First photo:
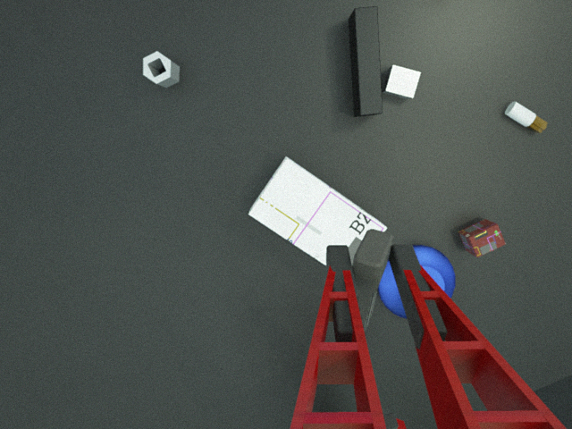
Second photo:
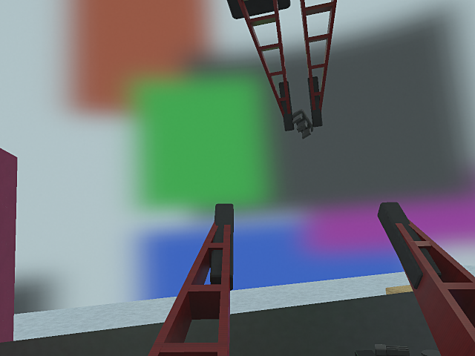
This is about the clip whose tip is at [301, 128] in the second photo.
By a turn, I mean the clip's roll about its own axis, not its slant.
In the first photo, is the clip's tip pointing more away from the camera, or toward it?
away

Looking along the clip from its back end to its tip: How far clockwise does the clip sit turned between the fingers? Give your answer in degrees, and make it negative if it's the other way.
24

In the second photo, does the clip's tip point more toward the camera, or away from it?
toward
